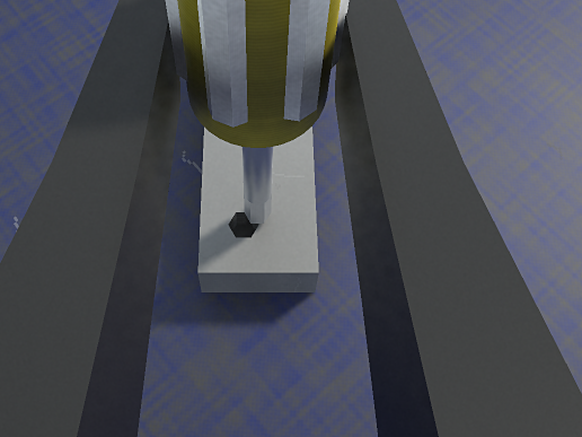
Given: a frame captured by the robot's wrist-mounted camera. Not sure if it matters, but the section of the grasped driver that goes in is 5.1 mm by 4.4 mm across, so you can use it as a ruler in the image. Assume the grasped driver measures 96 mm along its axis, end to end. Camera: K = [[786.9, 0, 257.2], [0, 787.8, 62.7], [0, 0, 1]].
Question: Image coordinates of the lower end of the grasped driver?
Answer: (257, 213)
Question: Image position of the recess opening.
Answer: (243, 224)
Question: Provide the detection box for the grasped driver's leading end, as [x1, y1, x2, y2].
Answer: [245, 202, 270, 224]
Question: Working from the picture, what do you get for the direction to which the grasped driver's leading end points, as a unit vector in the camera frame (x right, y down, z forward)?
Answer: [0.00, 0.56, 0.83]
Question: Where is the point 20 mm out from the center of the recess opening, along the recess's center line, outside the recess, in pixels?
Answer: (241, 179)
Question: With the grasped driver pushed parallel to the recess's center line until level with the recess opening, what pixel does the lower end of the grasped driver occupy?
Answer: (257, 215)
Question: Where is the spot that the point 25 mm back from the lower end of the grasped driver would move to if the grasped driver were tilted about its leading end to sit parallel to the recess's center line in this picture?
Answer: (257, 152)
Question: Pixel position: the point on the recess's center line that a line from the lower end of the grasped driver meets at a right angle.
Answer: (243, 222)
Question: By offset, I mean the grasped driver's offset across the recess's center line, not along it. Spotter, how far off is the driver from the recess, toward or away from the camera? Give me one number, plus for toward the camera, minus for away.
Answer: -1.7 mm
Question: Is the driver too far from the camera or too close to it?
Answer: Too far from the camera, by 1.7 mm.
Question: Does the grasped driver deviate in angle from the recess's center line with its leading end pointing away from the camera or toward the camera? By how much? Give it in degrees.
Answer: 0 degrees
